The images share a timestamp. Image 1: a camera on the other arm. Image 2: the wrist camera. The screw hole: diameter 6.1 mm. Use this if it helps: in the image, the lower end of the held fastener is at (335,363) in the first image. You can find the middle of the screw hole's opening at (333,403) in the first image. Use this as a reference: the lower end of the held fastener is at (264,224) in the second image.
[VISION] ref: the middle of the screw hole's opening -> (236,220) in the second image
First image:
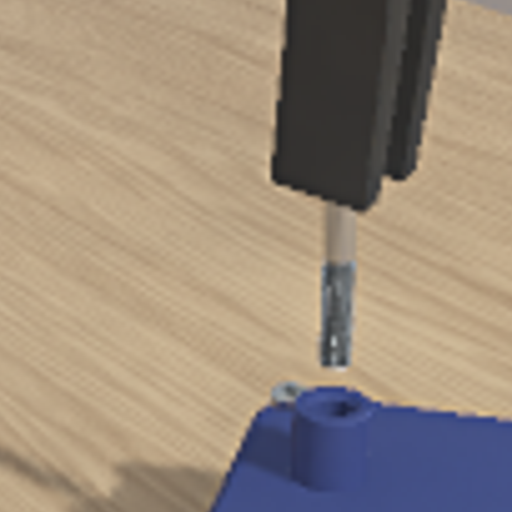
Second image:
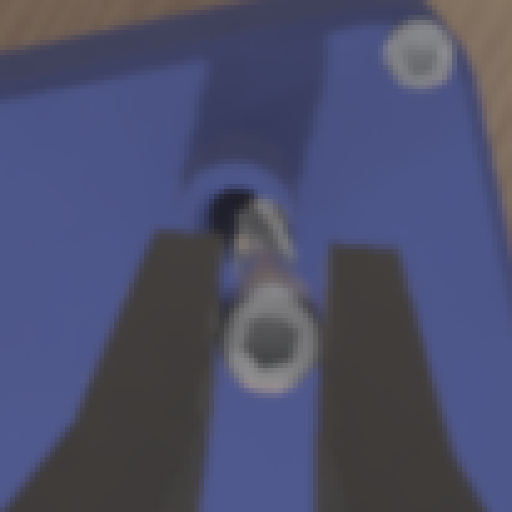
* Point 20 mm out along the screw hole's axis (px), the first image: (340,278)
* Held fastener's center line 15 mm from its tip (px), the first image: (338,268)
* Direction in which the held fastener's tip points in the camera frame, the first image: [0.05, 0.89, 0.46]
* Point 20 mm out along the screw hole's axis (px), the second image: (235,285)
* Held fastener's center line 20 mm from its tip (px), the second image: (267,288)
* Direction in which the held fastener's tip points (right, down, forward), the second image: [0.01, -0.04, 1.00]
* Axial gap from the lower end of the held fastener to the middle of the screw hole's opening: 5.2 mm
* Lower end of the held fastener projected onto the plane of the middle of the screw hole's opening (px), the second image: (263,209)
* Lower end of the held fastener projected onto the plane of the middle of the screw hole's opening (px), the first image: (333,394)

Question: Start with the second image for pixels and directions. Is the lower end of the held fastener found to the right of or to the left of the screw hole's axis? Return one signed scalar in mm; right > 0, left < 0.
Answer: 2.5

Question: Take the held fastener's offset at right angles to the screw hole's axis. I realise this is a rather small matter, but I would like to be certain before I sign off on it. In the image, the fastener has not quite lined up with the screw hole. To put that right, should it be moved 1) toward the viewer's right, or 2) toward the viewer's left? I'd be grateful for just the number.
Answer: 2

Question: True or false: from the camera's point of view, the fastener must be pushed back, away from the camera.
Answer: True
